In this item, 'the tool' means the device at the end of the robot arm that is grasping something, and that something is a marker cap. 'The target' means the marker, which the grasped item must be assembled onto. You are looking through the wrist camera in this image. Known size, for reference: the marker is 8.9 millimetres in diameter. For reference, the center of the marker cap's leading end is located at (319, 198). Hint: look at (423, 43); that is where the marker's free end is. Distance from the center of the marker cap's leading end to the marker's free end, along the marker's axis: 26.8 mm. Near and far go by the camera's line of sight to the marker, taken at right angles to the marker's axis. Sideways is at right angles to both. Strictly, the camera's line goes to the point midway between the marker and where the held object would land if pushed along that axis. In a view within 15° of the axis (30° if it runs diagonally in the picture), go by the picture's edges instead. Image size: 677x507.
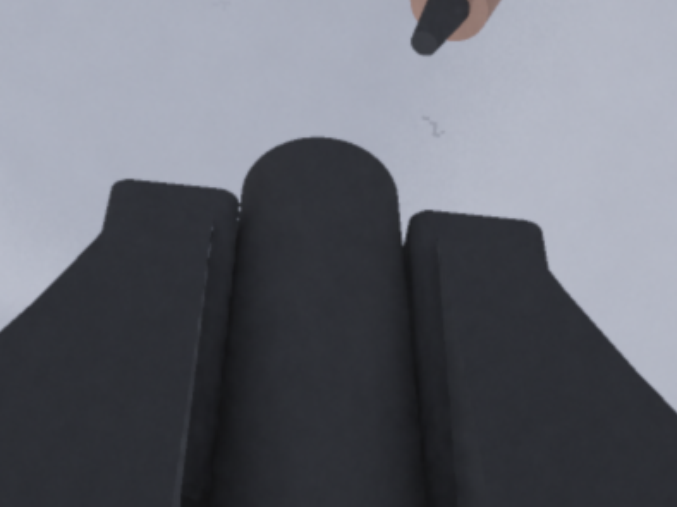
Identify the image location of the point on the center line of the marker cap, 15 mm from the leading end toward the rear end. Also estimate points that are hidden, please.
(318, 345)

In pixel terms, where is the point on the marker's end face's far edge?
(417, 53)

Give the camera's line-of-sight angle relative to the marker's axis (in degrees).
33

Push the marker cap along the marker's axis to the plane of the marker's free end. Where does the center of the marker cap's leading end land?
(423, 40)

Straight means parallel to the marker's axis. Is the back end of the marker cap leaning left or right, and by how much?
Right, 20°
